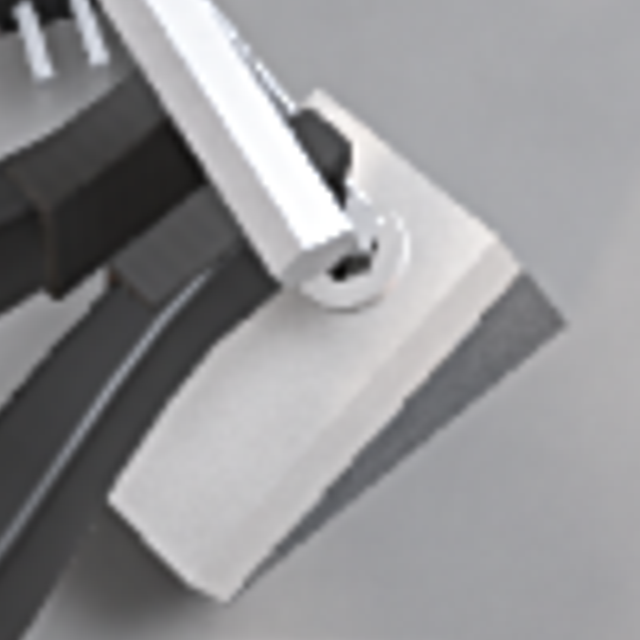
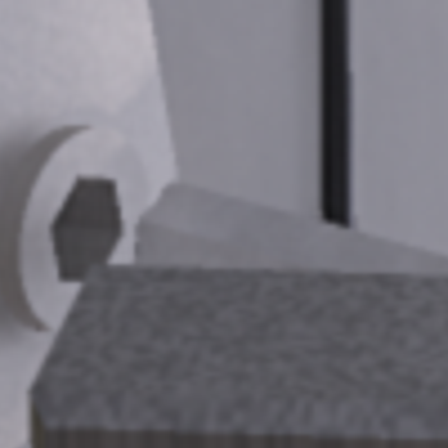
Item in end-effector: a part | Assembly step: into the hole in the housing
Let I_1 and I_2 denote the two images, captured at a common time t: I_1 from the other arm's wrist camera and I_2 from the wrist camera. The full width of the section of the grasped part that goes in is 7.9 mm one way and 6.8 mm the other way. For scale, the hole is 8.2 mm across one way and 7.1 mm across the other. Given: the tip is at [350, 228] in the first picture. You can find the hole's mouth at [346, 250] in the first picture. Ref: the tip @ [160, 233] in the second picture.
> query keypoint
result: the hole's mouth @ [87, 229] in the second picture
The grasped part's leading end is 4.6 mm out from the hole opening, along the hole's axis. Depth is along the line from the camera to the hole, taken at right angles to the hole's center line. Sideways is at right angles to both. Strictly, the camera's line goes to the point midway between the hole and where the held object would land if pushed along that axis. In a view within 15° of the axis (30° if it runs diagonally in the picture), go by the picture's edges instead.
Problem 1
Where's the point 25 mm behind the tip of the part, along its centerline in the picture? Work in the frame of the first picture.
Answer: [299, 169]

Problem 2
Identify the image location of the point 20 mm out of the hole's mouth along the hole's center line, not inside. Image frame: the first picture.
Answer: [286, 189]

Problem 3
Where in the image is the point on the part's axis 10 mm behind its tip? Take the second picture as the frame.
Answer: [279, 267]

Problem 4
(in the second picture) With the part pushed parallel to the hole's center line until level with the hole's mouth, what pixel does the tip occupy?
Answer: [108, 228]

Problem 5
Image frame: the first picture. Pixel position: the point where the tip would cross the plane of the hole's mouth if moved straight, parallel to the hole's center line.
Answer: [363, 242]

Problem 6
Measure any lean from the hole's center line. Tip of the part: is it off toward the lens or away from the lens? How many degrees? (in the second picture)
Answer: Toward the lens, 5°

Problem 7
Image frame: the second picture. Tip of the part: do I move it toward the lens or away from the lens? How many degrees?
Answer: Away from the lens, 5°

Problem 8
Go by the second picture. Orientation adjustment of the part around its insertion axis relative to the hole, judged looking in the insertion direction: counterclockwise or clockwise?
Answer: counterclockwise

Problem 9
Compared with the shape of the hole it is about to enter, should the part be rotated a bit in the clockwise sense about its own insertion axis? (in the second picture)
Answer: No

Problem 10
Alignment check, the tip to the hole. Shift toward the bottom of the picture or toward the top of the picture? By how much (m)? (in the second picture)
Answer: 0.0003 m down

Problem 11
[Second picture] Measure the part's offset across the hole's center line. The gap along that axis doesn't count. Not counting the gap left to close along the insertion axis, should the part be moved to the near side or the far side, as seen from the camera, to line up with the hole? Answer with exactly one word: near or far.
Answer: near

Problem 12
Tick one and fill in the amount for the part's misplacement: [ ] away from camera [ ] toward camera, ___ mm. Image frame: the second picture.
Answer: Away from camera, 2.2 mm

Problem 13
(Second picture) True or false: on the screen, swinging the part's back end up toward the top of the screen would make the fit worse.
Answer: False

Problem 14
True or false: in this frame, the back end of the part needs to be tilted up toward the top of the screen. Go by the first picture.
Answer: True
